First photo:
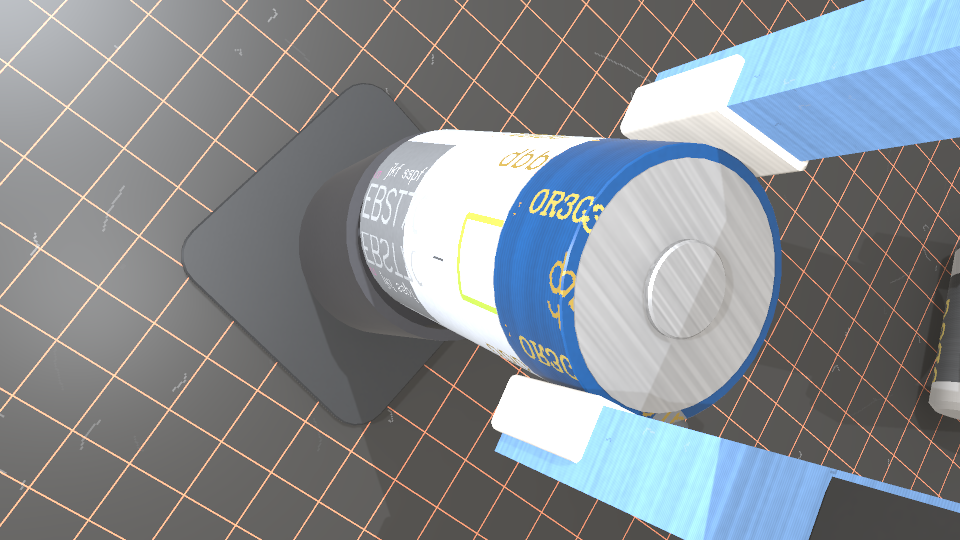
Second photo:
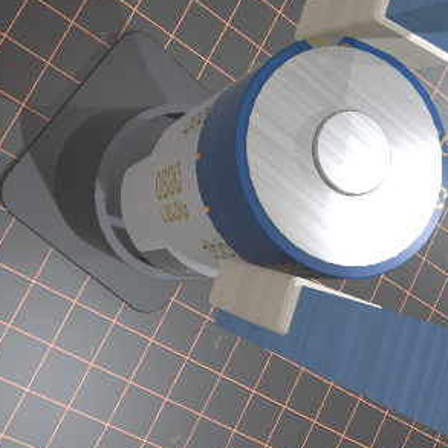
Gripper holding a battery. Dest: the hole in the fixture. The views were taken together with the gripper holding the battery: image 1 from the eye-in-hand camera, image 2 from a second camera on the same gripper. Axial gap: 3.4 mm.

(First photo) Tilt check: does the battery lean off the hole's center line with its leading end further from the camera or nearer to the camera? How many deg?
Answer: Nearer, 1 degree
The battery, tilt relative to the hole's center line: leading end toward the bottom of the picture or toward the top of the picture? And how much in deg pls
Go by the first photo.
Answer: Up, 12 degrees
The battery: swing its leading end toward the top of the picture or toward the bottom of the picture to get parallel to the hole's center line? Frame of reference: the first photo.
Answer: Down
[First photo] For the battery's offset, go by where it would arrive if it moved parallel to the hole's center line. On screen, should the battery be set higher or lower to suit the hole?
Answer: lower
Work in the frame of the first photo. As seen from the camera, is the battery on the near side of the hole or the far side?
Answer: near
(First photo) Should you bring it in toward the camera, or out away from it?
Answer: Out away from it
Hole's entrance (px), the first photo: (448, 235)
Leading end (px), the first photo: (446, 223)
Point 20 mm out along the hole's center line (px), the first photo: (497, 226)
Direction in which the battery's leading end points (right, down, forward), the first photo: [-0.47, -0.17, 0.86]
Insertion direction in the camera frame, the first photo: [-0.43, 0.03, 0.90]
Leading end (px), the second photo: (195, 200)
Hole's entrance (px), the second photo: (180, 191)
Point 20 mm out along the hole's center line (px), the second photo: (222, 200)
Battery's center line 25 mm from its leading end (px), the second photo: (241, 186)
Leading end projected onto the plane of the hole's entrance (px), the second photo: (188, 199)
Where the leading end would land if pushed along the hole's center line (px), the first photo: (439, 224)
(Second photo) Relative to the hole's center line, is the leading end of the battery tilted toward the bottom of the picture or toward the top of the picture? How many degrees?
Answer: Down, 10 degrees
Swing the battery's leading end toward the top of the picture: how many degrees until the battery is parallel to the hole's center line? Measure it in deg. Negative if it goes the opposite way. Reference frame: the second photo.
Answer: 10
